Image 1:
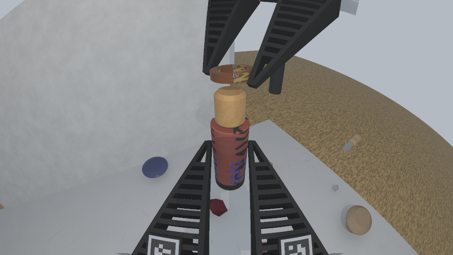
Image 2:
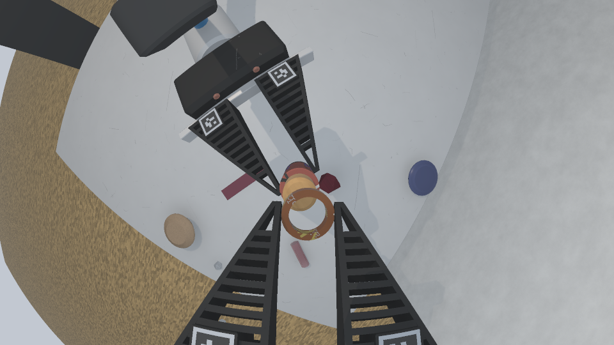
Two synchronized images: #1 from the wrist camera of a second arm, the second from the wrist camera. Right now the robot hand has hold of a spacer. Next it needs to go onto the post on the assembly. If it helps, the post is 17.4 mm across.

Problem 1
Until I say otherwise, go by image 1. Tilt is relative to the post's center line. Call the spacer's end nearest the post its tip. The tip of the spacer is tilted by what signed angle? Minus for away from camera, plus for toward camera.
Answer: +2°
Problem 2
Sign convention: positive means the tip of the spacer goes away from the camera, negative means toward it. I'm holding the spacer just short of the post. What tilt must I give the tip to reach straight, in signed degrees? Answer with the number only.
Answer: 2
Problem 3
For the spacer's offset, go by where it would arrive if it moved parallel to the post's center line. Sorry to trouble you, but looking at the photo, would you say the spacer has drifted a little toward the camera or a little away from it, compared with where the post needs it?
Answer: away
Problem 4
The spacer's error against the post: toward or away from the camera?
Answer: Away
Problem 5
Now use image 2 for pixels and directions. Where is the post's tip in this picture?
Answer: x=299, y=195
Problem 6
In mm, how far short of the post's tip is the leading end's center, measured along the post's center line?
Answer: 4.8 mm
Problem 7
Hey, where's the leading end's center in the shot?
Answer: x=307, y=212
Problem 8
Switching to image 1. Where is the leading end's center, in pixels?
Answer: x=232, y=77
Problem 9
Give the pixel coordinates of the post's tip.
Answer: x=230, y=90
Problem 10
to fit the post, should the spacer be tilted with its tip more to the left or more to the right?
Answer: left
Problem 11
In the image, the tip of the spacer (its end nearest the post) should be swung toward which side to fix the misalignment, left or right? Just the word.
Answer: left
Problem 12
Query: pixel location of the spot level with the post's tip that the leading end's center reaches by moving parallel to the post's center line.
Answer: x=232, y=85
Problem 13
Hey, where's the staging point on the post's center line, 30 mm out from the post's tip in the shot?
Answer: x=230, y=32
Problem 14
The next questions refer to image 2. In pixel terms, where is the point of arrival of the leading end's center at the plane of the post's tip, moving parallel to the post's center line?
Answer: x=306, y=210
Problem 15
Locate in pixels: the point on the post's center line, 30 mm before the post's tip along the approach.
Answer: x=301, y=213
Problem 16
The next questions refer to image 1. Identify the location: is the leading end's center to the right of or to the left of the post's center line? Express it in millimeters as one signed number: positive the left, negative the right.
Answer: -1.2
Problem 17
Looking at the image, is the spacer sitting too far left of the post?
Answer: No
